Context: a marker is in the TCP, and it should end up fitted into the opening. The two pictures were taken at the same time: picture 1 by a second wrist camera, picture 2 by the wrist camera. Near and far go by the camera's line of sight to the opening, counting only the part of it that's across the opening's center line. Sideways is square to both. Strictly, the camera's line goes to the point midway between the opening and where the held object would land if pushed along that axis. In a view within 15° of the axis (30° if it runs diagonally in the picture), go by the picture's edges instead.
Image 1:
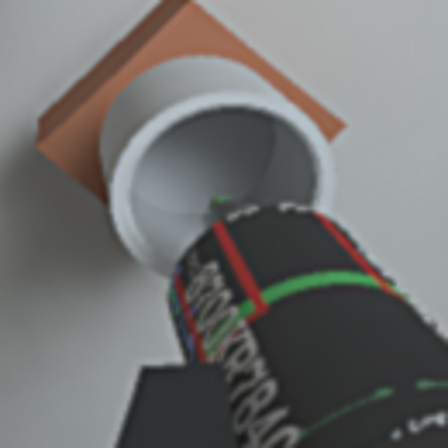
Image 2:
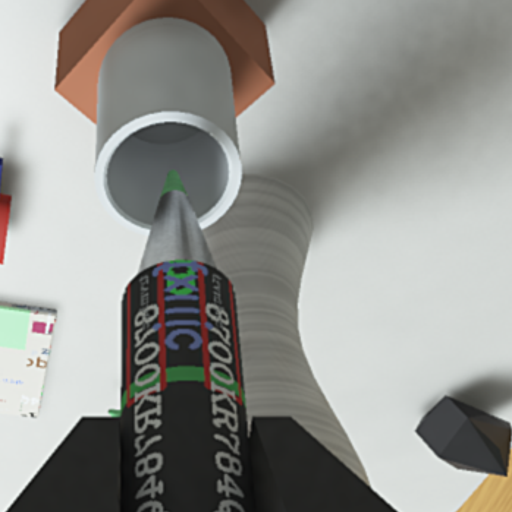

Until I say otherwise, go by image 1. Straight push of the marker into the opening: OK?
Yes. It's lined up and straight, so push it straight in.
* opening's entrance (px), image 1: (225, 191)
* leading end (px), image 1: (217, 203)
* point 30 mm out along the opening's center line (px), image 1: (274, 272)
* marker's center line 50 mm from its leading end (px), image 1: (313, 367)
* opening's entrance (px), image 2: (167, 180)
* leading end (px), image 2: (172, 174)
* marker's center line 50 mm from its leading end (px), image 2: (182, 400)
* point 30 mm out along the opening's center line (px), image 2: (172, 304)
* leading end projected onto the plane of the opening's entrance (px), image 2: (172, 173)
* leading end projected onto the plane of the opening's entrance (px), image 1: (217, 202)
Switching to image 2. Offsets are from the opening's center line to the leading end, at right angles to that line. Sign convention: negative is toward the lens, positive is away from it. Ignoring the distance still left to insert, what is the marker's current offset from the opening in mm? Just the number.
-1.3
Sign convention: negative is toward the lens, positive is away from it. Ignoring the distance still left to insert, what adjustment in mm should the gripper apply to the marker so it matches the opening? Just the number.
1.3
